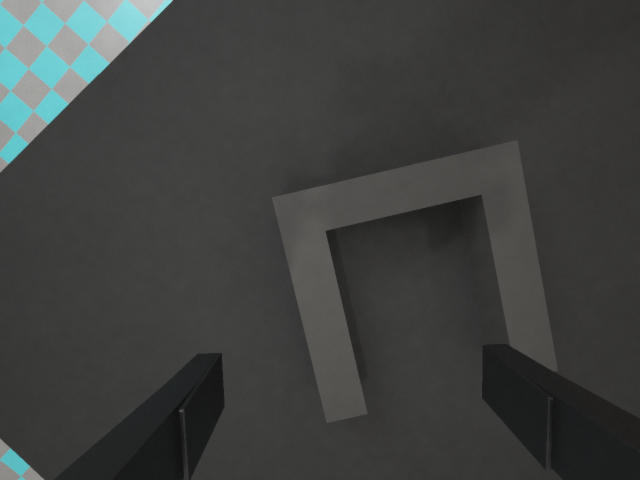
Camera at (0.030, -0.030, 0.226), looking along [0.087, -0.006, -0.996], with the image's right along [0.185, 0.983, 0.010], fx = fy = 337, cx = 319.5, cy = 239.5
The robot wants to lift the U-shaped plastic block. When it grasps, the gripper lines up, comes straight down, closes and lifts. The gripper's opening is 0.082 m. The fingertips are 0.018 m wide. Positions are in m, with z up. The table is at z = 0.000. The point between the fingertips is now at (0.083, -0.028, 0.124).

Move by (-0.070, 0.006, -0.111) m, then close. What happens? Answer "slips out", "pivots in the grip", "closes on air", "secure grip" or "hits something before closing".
hits something before closing
